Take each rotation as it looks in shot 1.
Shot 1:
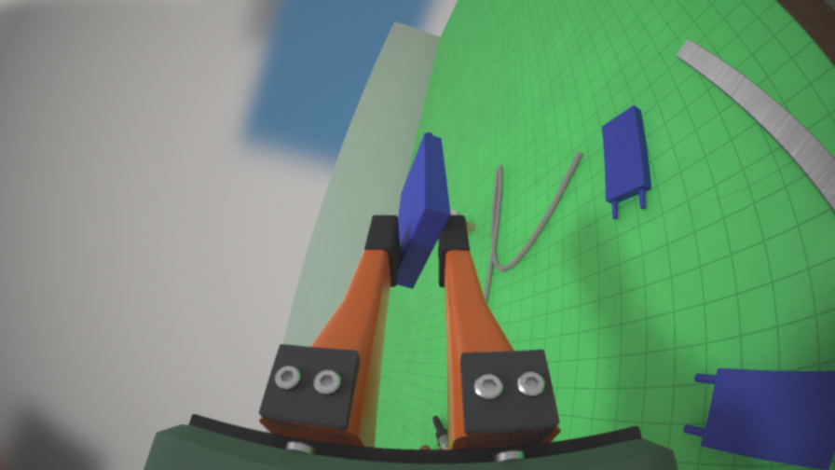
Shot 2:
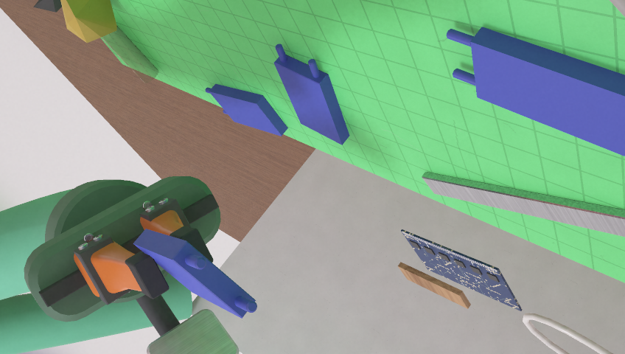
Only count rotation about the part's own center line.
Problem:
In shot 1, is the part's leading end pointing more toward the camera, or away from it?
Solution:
away
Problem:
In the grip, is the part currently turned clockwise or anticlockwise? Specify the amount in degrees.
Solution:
clockwise, 21°
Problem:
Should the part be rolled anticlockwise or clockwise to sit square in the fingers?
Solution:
anticlockwise
